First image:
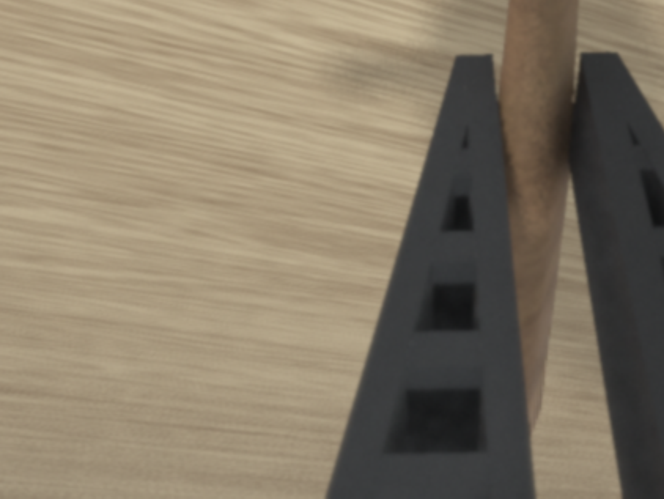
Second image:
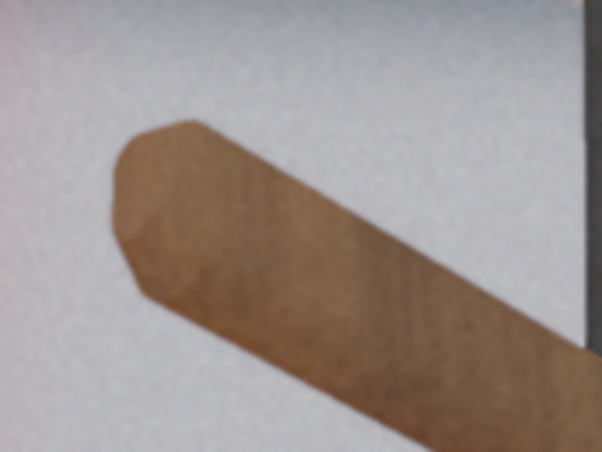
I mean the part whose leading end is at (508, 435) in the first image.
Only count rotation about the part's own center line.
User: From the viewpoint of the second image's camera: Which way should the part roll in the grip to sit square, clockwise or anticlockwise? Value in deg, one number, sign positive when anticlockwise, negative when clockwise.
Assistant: -22
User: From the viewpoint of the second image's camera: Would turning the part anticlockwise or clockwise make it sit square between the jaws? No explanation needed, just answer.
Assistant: clockwise
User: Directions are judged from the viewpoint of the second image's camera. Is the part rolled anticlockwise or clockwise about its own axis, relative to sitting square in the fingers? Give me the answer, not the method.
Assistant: anticlockwise
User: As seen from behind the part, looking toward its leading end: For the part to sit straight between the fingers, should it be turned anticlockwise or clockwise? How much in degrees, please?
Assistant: anticlockwise, 22°
